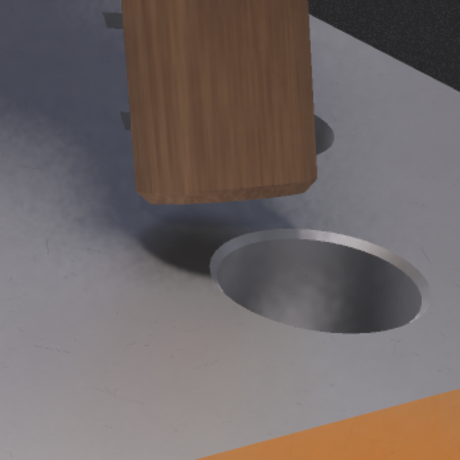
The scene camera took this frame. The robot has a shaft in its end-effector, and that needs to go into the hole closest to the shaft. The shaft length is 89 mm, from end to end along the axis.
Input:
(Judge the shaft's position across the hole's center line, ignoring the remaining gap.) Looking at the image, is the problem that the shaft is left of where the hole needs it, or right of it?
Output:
It's left of it.
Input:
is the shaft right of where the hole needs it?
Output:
no
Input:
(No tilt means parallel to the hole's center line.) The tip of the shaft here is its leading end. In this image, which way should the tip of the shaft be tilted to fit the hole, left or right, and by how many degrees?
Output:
Left, 12 degrees
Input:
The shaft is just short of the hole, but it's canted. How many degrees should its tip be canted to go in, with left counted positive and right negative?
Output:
+12°
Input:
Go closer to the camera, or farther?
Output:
Closer.
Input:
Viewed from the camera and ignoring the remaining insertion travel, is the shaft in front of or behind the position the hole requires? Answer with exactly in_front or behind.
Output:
behind
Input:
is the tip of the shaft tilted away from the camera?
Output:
no
